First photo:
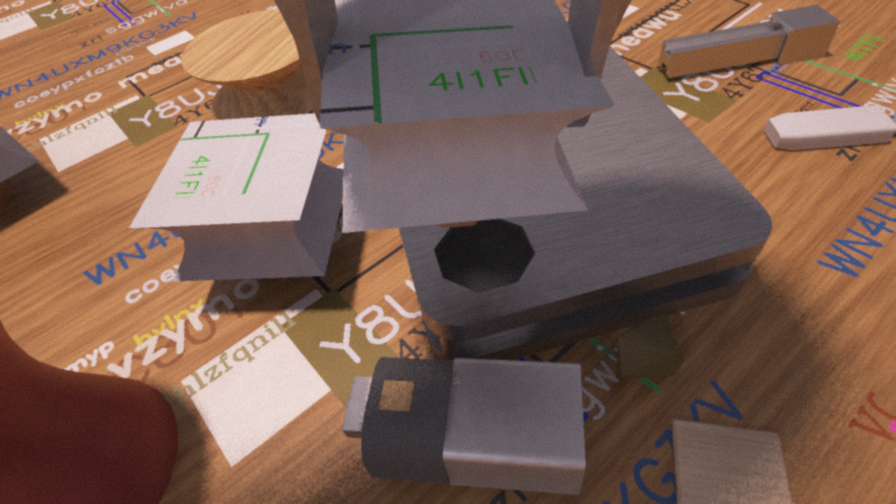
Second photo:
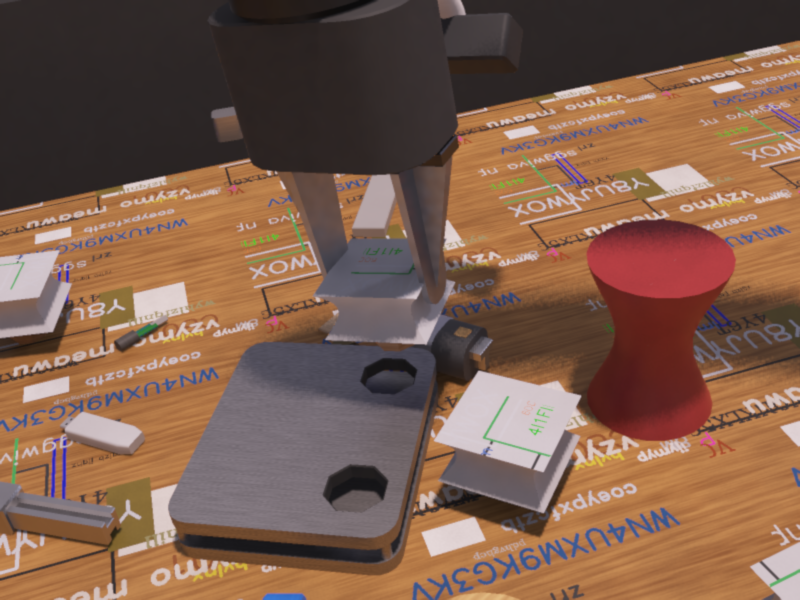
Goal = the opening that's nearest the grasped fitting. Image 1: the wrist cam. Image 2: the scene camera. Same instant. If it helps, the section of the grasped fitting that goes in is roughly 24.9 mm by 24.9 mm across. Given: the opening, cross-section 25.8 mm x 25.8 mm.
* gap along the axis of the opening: 23.5 mm
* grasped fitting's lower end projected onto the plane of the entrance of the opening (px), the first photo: (460, 258)
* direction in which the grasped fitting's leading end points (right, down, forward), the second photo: [0.19, 0.82, 0.54]
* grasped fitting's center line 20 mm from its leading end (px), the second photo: (390, 304)
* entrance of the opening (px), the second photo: (388, 375)
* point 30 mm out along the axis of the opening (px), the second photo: (382, 327)
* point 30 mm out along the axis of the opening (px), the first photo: (476, 171)
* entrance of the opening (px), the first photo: (483, 251)
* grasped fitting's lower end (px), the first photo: (452, 198)

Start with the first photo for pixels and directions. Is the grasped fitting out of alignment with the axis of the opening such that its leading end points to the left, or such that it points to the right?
left

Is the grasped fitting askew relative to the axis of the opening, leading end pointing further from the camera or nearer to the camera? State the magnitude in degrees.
0 degrees
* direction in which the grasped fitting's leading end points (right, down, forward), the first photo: [0.00, 0.66, 0.75]
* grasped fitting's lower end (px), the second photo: (398, 338)
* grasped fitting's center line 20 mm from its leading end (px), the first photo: (452, 133)

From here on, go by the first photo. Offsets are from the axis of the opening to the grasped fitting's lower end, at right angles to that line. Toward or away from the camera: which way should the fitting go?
Away from the camera

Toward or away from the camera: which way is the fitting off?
Toward the camera
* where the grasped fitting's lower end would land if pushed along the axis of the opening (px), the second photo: (402, 375)

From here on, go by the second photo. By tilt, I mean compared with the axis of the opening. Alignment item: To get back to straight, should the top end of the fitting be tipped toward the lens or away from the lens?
The top end should be tipped 2° toward the lens.

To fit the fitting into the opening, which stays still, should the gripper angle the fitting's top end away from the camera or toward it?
Angle the top end 2 degrees toward the camera.

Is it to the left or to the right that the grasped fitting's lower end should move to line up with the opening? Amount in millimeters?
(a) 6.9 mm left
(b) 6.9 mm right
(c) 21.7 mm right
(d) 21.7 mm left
a

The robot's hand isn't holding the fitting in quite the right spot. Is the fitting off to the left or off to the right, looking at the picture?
It's off to the right.
